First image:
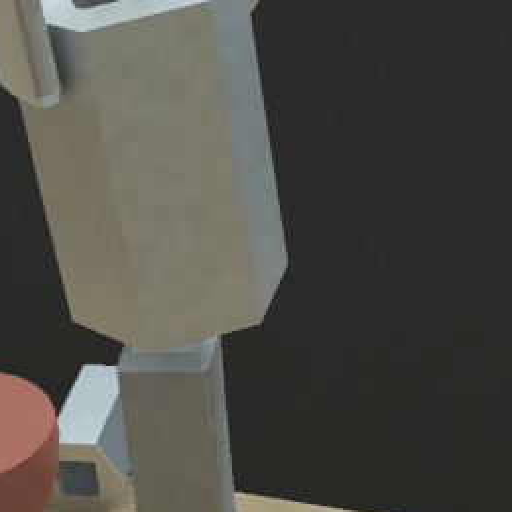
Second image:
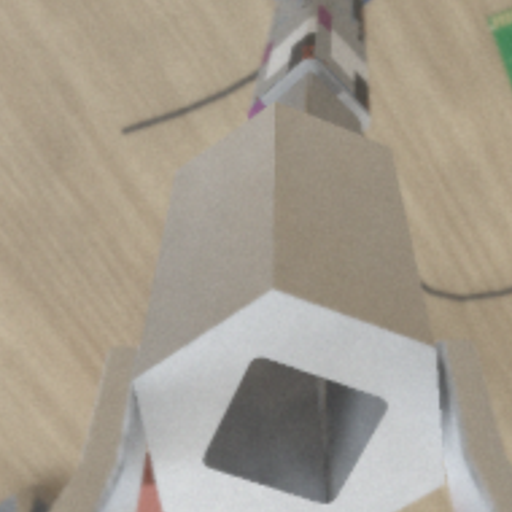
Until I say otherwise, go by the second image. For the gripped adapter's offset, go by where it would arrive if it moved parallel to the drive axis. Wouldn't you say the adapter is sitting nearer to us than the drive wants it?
Yes
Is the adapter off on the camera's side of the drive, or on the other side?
the camera's side
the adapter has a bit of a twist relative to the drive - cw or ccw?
ccw
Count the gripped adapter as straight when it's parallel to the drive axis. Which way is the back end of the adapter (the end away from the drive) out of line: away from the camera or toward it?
Away from the camera
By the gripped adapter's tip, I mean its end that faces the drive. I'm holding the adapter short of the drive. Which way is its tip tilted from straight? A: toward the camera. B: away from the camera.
A
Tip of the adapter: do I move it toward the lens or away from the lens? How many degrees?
Away from the lens, 2.7°
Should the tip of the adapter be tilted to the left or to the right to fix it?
The tip should be tilted to the right.
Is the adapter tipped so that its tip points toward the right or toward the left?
Its tip points toward the left.
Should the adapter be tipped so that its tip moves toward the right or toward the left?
Its tip should move toward the right.
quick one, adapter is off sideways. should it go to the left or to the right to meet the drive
to the right
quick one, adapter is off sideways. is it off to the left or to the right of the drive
to the left
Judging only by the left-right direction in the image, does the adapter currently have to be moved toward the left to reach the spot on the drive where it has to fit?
No
